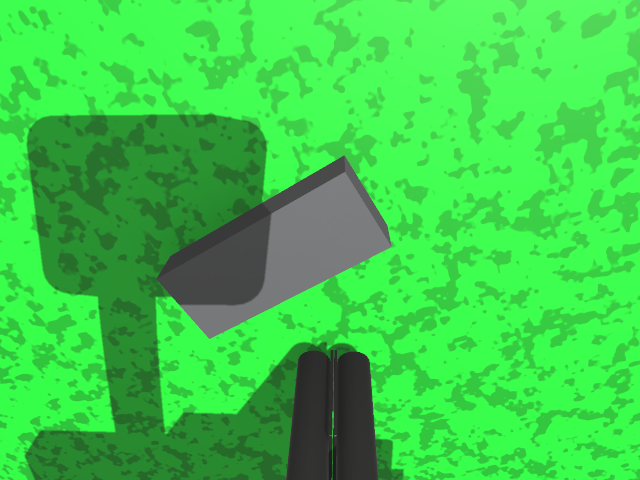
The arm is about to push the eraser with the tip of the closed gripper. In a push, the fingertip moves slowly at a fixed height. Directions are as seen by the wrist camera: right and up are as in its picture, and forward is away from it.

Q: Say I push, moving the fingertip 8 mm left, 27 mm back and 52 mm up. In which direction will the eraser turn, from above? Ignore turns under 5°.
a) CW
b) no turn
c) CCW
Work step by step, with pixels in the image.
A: The push goes from [333, 375] to [300, 169].
In the image, it goes mostly up.
The center of mass is at [273, 251].
The push's line passes right of the center of mass.
Pushing up, right of the center of mass, turns it counterclockwise.
Answer: c
